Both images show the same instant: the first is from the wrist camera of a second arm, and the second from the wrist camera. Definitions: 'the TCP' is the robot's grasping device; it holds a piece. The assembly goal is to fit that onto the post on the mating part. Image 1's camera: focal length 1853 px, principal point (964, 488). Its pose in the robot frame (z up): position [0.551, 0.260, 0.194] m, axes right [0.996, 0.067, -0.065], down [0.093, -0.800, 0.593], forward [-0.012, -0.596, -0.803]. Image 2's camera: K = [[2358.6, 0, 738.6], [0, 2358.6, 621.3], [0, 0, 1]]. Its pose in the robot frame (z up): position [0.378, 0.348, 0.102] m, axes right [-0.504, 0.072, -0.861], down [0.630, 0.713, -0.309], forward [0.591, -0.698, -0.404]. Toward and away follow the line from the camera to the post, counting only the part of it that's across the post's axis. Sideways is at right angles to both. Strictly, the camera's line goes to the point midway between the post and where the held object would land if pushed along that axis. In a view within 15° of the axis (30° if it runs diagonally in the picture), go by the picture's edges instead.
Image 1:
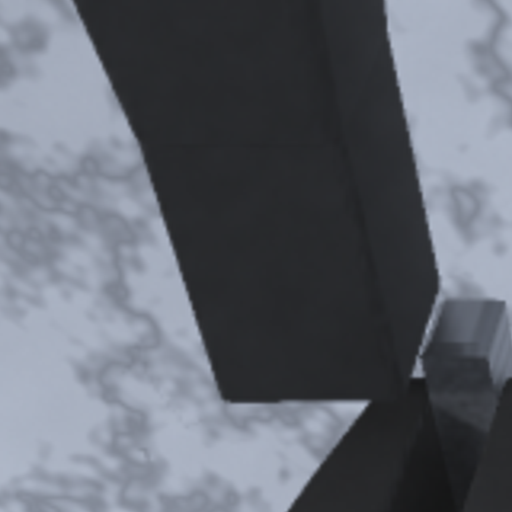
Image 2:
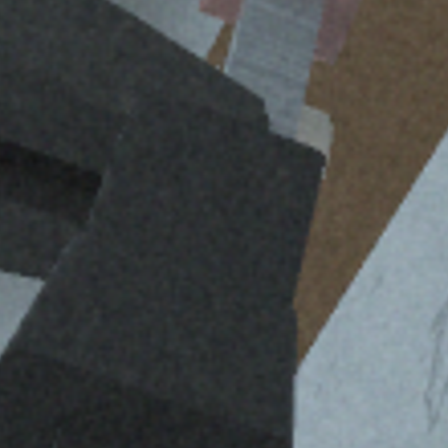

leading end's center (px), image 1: (335, 340)
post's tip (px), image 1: (461, 320)
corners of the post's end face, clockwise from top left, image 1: (445, 299), (491, 299), (477, 341), (430, 341)
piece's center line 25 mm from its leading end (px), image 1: (262, 62)
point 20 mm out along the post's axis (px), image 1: (414, 103)
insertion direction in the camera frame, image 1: [0.00, 0.76, 0.65]
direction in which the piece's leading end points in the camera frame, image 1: [-0.02, 0.75, 0.67]
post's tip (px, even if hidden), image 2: (215, 281)
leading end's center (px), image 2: (211, 184)
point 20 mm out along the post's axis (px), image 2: (183, 411)
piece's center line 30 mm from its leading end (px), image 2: (151, 385)
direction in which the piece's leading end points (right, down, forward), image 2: [-0.02, -0.65, 0.76]
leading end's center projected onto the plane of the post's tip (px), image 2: (212, 182)
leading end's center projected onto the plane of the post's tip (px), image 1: (336, 344)
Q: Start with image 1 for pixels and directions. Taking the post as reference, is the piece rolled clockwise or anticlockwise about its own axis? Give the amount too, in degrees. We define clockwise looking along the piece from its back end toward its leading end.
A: anticlockwise, 1.6°
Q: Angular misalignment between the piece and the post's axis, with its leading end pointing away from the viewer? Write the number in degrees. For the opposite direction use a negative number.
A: 1.3
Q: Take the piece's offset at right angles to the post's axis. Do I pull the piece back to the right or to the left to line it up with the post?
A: right
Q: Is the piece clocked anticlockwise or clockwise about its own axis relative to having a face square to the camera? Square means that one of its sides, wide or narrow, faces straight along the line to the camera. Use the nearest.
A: clockwise
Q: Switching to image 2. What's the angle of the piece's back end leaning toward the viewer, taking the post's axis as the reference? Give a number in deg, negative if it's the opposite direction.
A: -0.8
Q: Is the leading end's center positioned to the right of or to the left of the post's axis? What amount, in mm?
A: left, 2.3 mm
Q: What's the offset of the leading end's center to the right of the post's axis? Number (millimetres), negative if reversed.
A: -2.3
